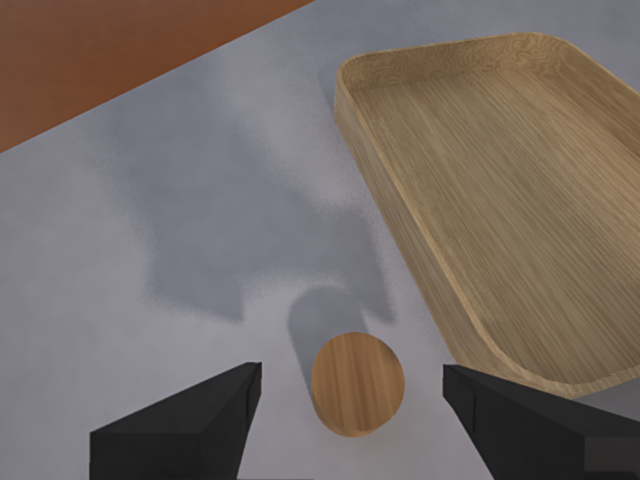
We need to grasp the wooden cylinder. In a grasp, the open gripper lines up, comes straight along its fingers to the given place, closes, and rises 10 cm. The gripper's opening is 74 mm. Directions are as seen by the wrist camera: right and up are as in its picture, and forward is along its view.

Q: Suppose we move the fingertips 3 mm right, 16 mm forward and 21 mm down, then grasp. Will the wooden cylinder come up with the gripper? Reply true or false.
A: true

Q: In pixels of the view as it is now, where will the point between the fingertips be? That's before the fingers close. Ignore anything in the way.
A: [356, 412]
